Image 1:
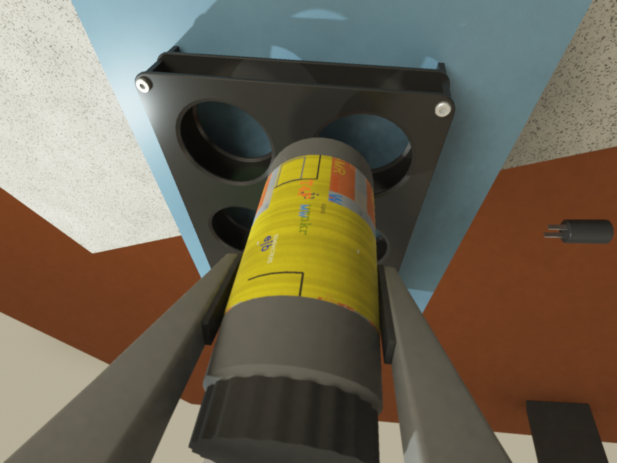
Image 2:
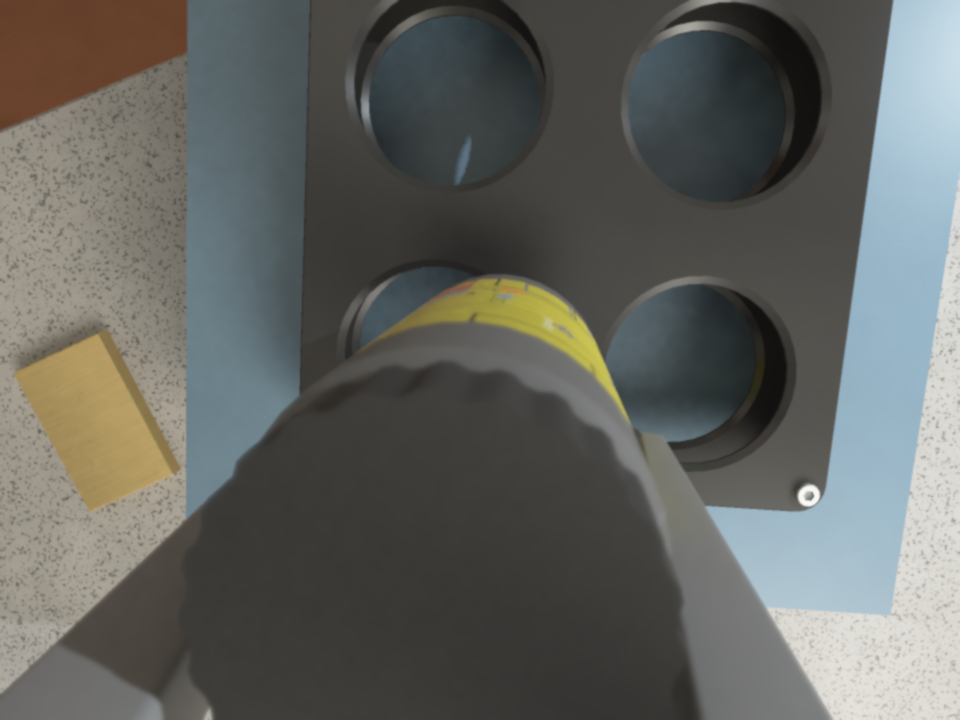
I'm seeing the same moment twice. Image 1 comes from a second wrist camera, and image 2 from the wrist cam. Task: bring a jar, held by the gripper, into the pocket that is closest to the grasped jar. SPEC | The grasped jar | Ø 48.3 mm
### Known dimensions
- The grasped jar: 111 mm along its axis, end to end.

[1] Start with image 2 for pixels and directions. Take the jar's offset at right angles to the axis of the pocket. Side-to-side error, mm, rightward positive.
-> 17 mm
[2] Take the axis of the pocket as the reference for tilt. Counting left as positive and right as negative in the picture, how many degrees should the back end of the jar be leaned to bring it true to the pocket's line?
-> -4.2°
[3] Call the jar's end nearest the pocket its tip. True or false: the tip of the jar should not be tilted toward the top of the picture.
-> True
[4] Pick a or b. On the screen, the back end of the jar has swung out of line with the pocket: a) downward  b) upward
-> a
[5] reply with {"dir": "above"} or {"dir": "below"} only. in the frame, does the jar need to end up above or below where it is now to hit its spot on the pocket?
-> {"dir": "above"}
